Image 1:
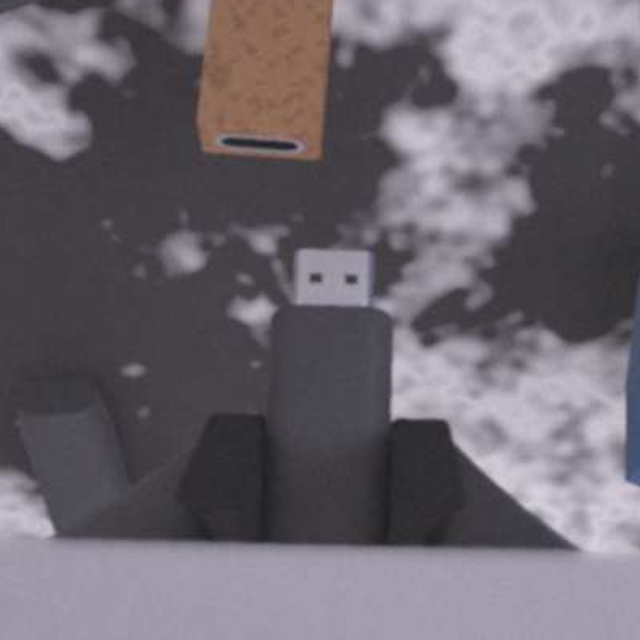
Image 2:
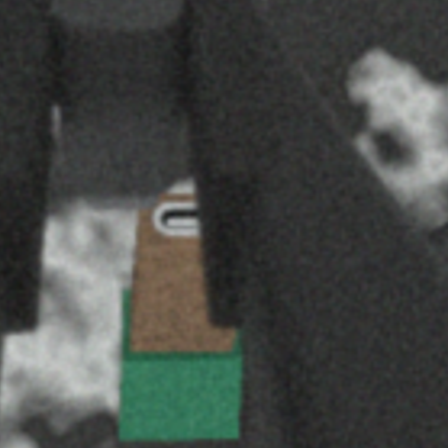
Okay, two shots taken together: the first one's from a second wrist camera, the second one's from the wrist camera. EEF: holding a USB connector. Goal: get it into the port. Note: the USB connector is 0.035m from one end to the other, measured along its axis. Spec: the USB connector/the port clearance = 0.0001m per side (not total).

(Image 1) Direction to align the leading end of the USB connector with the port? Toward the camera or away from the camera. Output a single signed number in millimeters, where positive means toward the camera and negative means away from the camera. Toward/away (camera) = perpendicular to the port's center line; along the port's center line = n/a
-6.5

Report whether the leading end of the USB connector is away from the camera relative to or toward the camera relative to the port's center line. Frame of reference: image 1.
toward

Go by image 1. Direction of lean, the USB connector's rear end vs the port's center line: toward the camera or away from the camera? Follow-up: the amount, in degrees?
0°

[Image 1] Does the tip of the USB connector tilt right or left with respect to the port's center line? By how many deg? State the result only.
2° left

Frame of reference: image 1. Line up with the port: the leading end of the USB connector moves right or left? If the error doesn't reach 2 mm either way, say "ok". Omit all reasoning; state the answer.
left

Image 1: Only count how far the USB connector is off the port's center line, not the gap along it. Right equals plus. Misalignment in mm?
9.1 mm
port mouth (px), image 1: [259, 143]
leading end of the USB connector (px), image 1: [334, 252]
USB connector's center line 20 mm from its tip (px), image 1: [328, 439]
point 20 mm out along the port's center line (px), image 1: [243, 315]
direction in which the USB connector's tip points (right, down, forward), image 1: [0.01, -0.95, 0.32]
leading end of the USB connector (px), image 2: [121, 200]
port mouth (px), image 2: [195, 218]
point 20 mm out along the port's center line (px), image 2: [208, 124]
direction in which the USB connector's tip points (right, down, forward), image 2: [-0.02, 0.70, 0.71]
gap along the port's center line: 14.3 mm
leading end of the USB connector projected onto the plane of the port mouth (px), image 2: [117, 265]
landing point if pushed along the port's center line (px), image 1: [344, 127]
